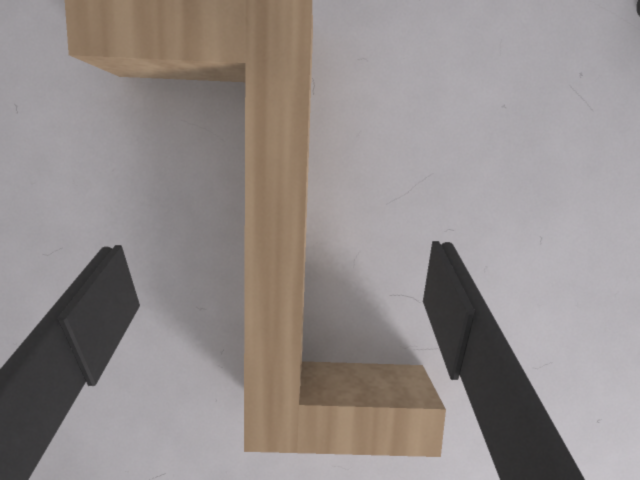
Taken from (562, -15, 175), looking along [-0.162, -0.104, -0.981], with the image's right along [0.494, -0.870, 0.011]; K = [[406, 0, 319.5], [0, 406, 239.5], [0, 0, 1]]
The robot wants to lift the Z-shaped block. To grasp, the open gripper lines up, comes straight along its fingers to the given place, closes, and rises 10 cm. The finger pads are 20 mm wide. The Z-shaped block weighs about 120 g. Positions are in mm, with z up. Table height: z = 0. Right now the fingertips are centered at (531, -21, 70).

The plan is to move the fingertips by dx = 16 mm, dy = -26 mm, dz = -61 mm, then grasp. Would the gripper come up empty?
Yes.

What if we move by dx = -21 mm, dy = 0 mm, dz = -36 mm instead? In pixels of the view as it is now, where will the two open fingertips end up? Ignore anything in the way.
(152, 295) and (369, 292)

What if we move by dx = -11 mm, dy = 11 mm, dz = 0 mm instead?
(76, 289) and (369, 285)

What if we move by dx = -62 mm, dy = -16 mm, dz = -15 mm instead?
(117, 442) and (354, 438)

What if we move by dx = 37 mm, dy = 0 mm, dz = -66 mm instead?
(240, 157) and (431, 154)

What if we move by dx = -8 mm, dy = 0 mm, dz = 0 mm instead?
(119, 301) and (410, 297)

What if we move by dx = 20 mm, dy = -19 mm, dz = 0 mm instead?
(229, 245) and (527, 241)

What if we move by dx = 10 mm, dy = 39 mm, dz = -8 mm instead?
(28, 170) and (317, 167)
